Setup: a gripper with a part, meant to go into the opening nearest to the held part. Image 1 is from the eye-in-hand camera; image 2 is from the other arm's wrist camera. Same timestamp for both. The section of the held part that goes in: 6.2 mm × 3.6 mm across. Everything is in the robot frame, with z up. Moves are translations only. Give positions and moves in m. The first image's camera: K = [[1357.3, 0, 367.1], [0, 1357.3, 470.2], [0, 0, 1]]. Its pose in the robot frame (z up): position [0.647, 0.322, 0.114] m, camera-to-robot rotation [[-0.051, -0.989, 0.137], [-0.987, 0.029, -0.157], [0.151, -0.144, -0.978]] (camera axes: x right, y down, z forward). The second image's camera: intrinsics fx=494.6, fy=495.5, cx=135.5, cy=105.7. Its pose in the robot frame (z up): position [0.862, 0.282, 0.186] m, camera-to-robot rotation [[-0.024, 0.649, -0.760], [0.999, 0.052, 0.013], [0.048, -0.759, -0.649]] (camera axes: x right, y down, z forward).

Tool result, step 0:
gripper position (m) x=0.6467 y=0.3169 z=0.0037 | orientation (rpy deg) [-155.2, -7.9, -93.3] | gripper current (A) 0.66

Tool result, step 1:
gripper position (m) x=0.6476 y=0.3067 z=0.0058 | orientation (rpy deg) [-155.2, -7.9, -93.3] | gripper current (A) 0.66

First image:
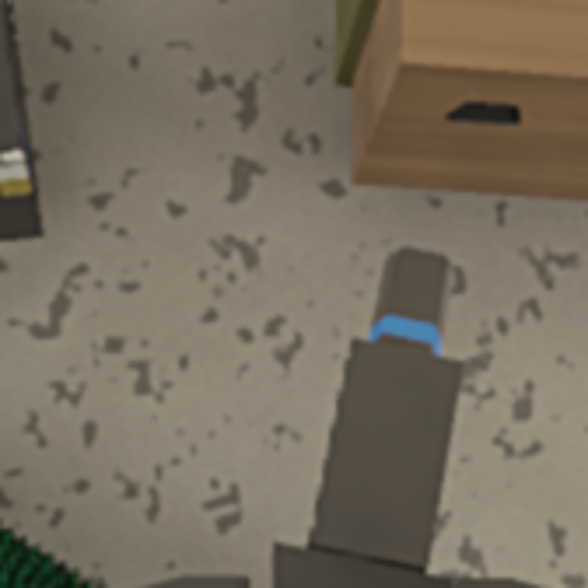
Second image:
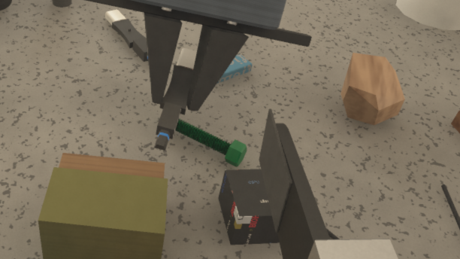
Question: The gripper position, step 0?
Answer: x=0.6467 y=0.3169 z=0.0037

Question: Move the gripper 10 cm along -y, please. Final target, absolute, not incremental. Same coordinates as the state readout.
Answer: x=0.6476 y=0.2067 z=0.0058
